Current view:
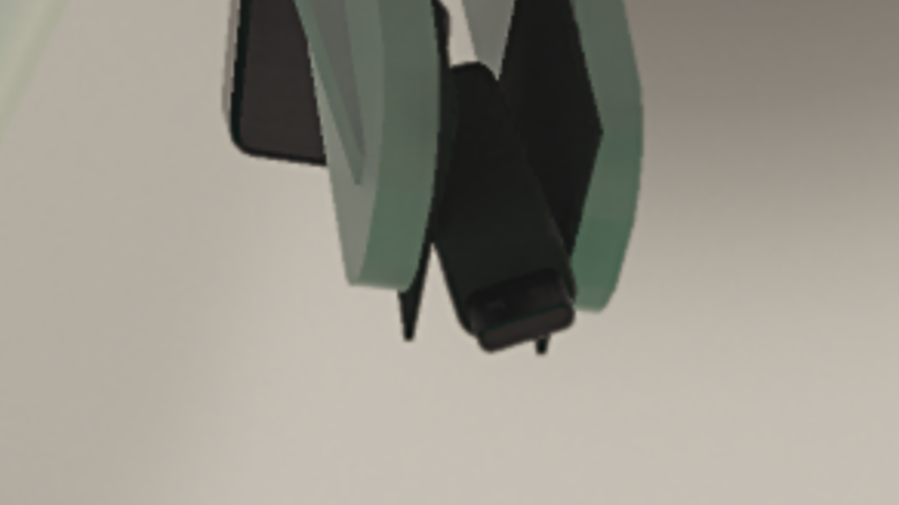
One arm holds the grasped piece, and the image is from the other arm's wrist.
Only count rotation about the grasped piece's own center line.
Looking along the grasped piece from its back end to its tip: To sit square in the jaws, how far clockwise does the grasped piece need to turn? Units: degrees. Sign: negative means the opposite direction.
-26

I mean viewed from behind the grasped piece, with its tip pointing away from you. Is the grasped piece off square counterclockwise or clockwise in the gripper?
Clockwise

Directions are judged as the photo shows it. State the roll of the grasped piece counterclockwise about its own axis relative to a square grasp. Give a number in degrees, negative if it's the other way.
+26
